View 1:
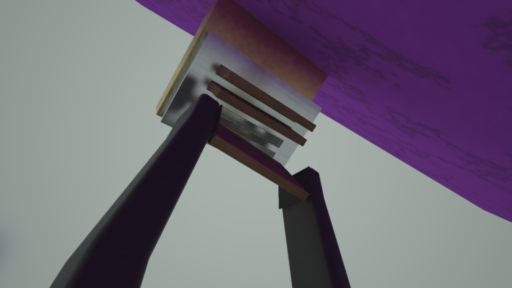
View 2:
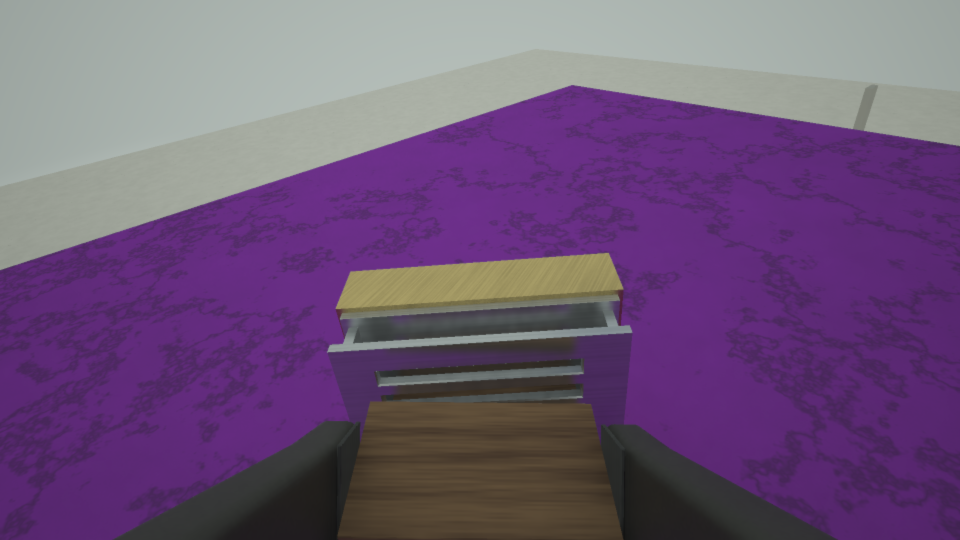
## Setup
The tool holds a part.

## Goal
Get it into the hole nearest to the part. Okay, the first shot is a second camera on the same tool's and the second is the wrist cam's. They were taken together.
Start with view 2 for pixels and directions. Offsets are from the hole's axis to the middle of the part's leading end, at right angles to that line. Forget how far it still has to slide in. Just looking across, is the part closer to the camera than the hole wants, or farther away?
farther away
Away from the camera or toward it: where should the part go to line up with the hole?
Toward it
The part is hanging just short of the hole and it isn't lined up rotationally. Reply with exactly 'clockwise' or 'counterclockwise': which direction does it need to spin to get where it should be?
counterclockwise
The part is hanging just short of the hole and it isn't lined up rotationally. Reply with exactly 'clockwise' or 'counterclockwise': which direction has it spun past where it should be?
clockwise
